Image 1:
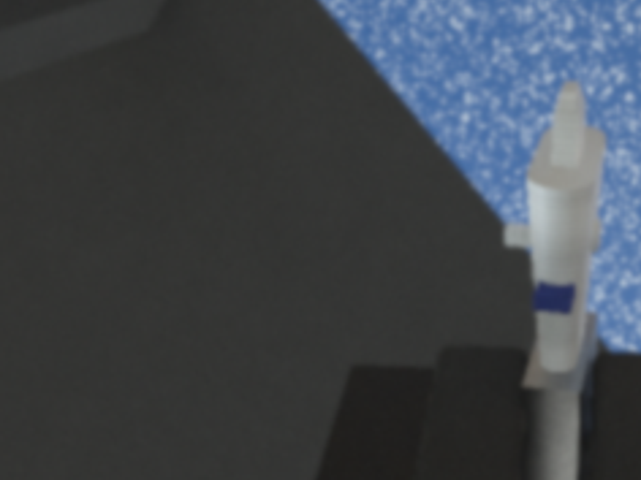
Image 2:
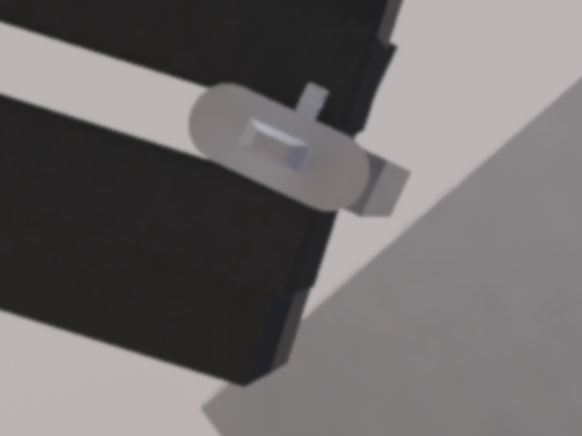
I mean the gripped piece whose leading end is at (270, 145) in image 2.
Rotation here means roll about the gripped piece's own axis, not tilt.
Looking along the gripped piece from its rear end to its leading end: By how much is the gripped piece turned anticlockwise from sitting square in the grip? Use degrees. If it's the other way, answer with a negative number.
7

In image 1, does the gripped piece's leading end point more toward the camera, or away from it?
toward

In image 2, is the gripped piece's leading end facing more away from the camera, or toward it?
toward

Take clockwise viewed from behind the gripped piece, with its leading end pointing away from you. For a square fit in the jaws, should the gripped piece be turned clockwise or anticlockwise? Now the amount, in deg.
7 degrees clockwise
